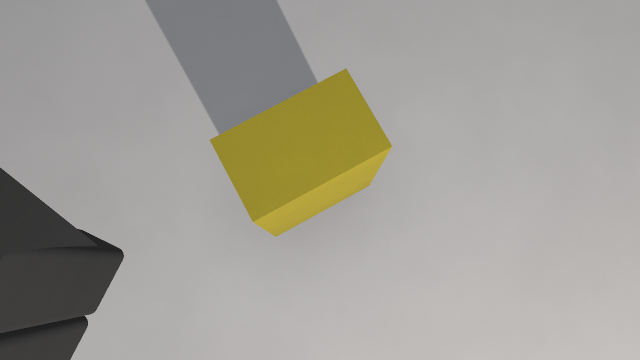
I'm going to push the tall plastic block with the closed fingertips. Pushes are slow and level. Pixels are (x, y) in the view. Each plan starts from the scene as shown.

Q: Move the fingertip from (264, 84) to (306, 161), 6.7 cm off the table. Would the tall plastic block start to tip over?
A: Yes

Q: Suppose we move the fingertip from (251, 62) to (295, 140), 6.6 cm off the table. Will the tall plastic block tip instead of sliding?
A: Yes.

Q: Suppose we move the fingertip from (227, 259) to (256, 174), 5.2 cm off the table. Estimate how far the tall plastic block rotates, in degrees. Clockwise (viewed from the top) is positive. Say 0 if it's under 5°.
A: 24
